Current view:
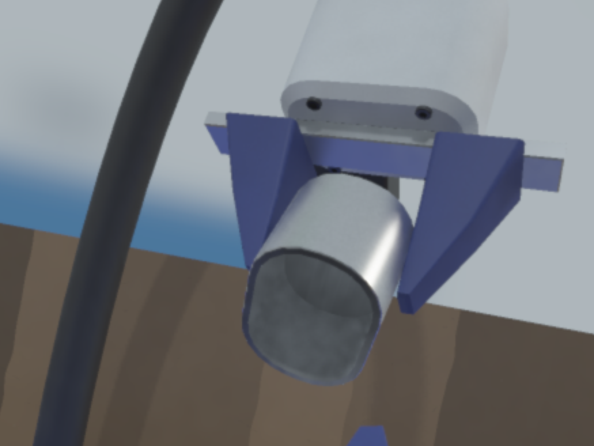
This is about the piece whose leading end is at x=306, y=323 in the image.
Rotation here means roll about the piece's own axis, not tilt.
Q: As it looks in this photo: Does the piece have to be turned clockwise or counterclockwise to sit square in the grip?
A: Counterclockwise
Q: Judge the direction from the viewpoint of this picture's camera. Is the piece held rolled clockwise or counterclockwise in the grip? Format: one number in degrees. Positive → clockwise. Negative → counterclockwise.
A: 17
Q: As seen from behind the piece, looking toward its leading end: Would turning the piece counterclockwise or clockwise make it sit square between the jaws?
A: Clockwise
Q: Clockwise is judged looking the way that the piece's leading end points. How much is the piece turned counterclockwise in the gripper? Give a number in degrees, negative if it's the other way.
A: 17
